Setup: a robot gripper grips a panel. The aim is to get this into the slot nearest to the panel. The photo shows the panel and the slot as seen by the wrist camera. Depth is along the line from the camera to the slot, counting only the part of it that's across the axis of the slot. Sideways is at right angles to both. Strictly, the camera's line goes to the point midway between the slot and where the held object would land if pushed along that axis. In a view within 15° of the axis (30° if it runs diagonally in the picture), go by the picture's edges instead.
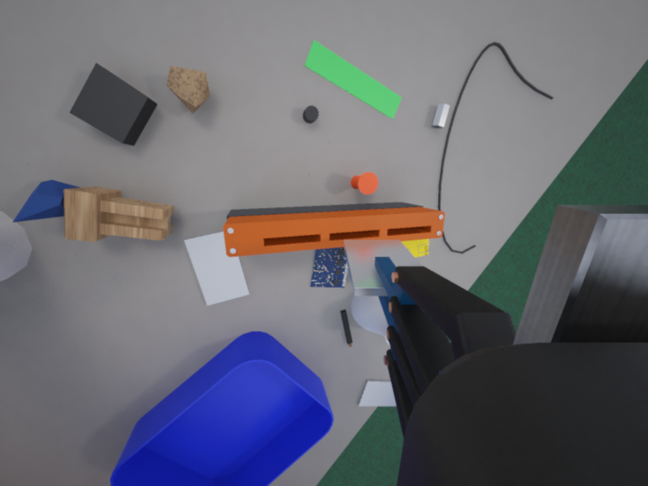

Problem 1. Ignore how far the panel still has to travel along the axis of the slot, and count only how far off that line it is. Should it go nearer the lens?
Yes
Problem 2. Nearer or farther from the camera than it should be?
farther
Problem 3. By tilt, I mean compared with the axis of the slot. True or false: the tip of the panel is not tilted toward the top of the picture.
False
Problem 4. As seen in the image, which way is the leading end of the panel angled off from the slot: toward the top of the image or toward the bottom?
top
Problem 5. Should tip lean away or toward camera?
toward
